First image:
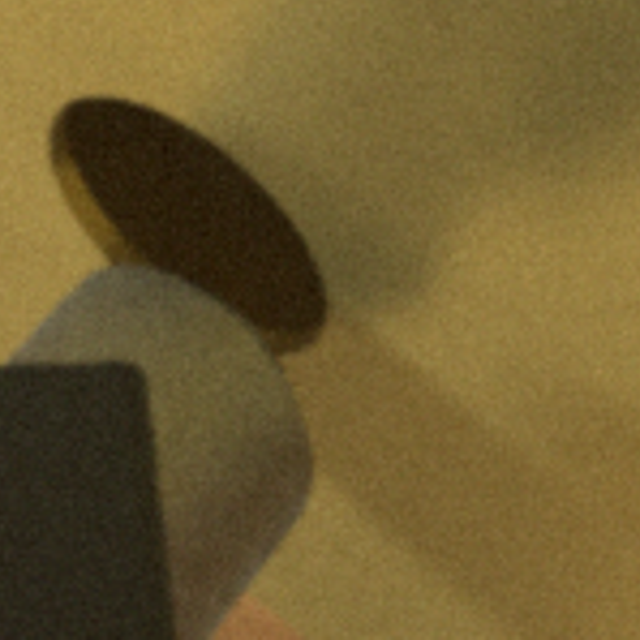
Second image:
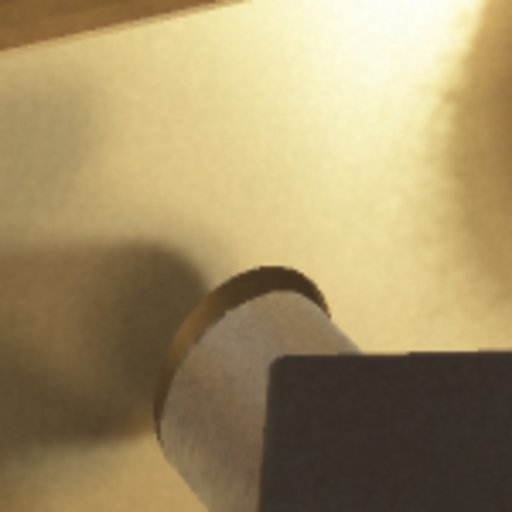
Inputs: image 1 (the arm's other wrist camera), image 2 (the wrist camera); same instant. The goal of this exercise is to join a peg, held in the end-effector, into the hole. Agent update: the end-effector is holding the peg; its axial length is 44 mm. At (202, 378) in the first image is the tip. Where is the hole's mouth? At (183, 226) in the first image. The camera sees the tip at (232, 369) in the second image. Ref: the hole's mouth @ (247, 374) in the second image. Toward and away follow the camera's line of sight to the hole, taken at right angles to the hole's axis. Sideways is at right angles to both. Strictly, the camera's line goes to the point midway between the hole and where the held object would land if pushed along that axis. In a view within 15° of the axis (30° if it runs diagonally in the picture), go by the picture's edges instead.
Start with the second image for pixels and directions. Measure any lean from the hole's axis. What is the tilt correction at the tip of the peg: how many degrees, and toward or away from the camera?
10° away from the camera
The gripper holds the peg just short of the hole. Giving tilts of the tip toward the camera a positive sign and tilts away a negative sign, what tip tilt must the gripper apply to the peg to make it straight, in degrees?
-10°
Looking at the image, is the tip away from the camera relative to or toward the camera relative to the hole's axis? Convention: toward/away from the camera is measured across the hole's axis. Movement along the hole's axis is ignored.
toward
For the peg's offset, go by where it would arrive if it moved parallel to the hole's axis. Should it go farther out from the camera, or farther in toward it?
Farther out from the camera, 5.8 mm.
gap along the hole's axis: 4.5 mm
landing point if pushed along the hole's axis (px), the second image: (203, 344)
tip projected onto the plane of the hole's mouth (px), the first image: (245, 311)
